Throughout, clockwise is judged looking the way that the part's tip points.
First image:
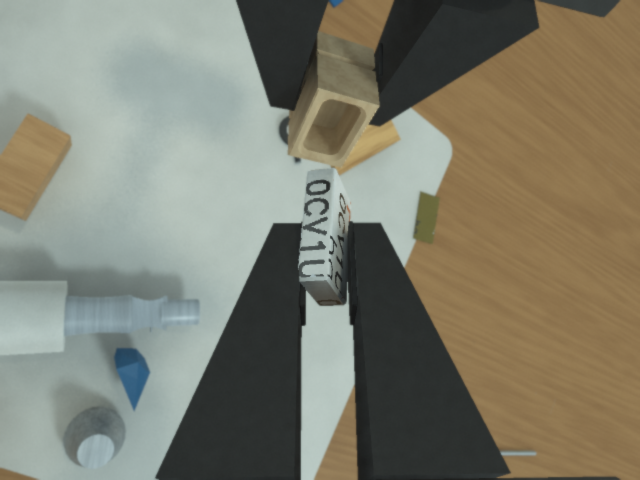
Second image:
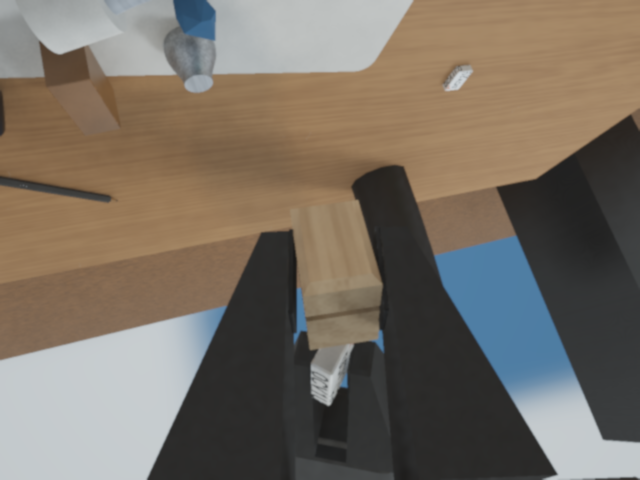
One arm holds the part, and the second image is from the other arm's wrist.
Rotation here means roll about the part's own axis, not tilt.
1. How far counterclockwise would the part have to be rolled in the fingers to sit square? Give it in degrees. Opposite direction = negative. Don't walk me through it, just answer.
-17

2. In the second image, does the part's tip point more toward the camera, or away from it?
Toward
